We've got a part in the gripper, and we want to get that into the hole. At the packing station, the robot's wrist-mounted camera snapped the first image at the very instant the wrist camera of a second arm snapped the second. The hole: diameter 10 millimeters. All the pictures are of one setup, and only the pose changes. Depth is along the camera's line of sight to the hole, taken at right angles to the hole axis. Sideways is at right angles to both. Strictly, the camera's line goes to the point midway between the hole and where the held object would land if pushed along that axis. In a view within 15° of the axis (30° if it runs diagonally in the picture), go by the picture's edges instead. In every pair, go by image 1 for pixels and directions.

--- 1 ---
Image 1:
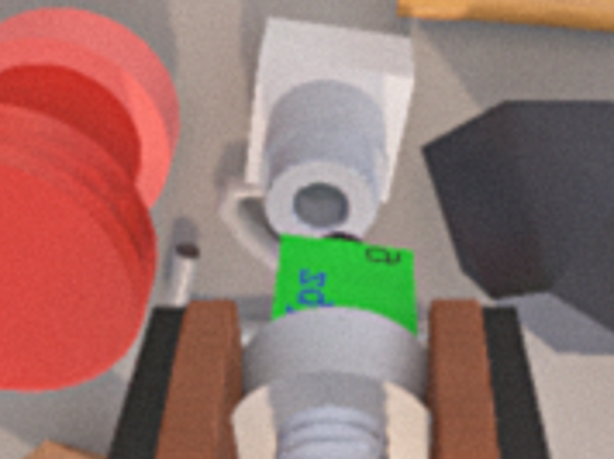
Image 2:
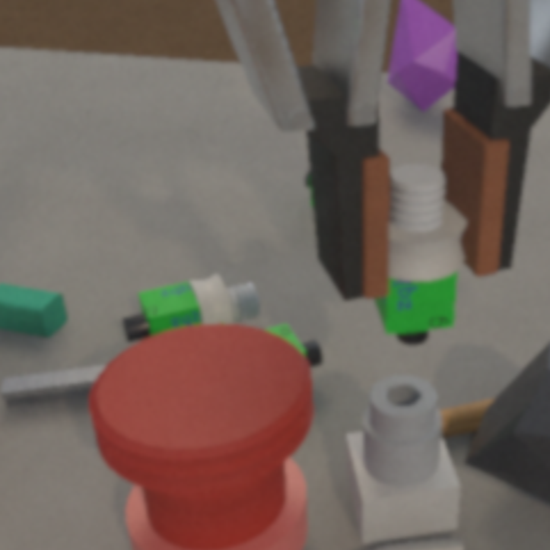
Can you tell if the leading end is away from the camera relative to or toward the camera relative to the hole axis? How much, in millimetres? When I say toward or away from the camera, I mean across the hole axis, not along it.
4 mm toward
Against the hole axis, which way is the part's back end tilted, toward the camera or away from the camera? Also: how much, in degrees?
0°
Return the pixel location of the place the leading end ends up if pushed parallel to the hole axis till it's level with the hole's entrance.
(342, 190)

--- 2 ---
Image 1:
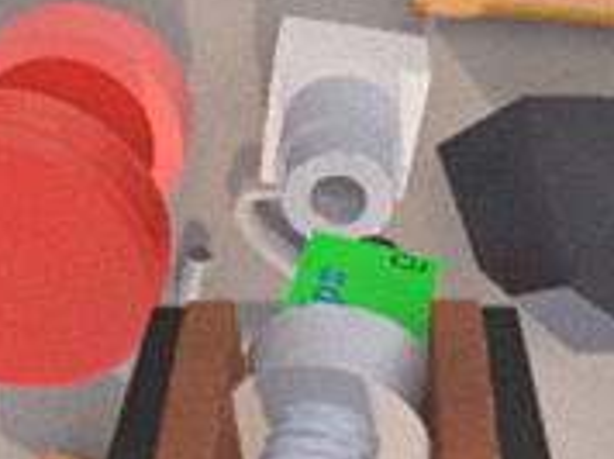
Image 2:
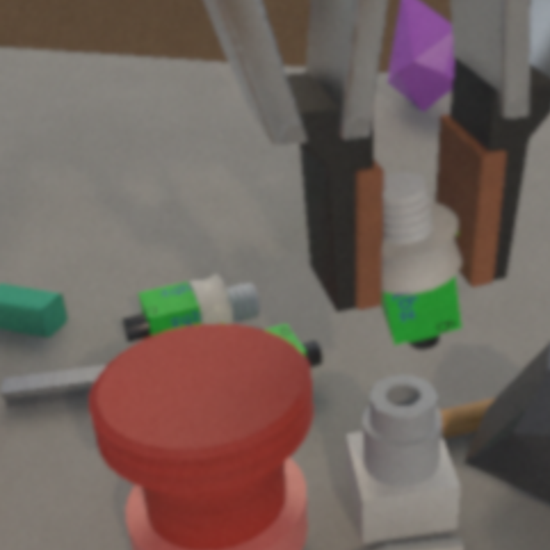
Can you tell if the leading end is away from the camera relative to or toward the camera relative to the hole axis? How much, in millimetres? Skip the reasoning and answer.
1 mm toward
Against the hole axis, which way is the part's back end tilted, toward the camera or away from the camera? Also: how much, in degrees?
1° away
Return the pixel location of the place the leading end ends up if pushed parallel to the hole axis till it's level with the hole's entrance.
(375, 197)

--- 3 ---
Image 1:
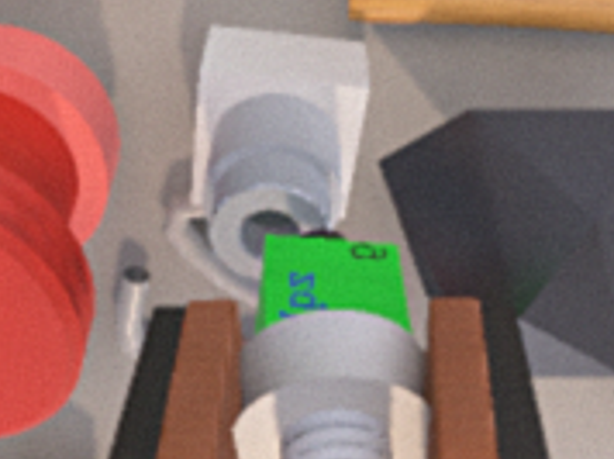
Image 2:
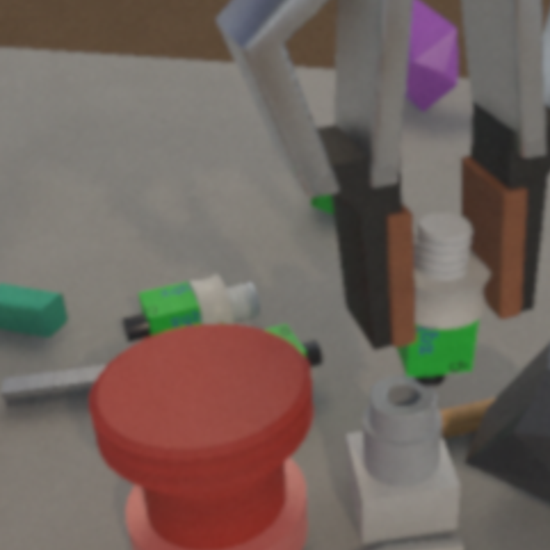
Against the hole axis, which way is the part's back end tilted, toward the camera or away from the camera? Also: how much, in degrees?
1° away
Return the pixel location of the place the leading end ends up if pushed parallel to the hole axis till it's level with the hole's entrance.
(320, 234)

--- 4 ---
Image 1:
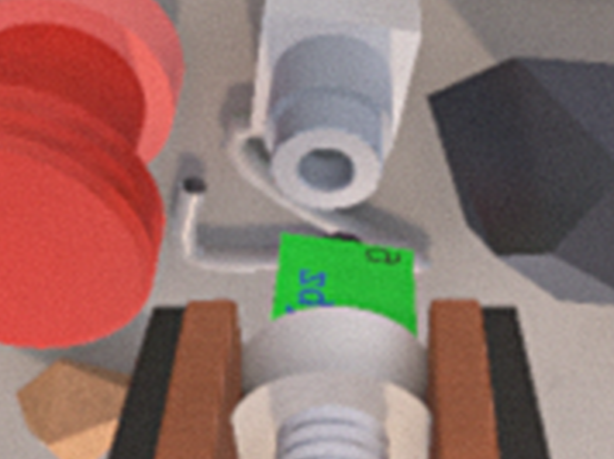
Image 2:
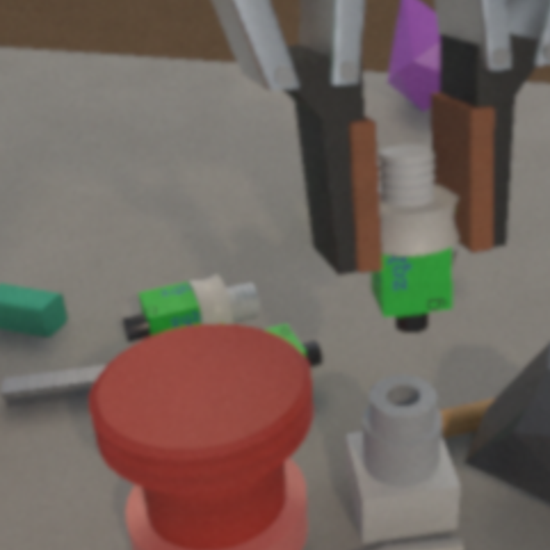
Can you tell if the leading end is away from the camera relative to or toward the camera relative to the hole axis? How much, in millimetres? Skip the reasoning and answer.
3 mm toward
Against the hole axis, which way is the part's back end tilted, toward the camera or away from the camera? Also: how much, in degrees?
9° toward
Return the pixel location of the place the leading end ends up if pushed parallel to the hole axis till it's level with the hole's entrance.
(343, 160)

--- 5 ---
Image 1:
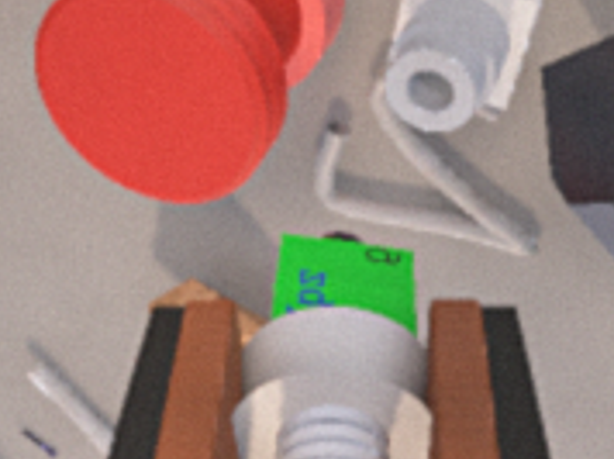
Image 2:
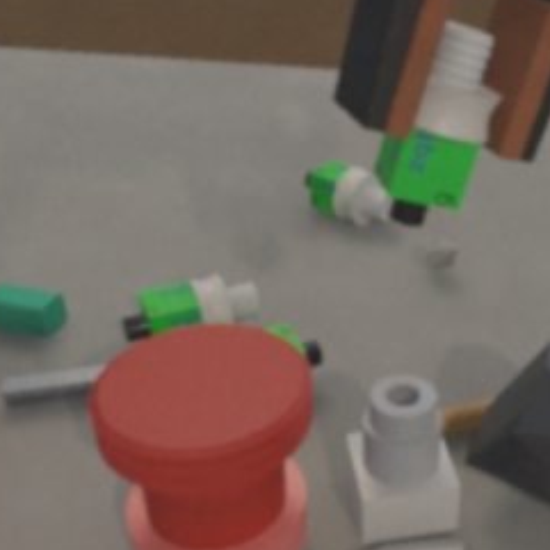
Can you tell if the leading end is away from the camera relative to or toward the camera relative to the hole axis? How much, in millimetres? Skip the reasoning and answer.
3 mm toward
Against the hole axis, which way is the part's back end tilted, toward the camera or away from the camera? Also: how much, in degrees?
9° toward
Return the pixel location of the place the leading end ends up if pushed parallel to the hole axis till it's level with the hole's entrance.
(433, 81)
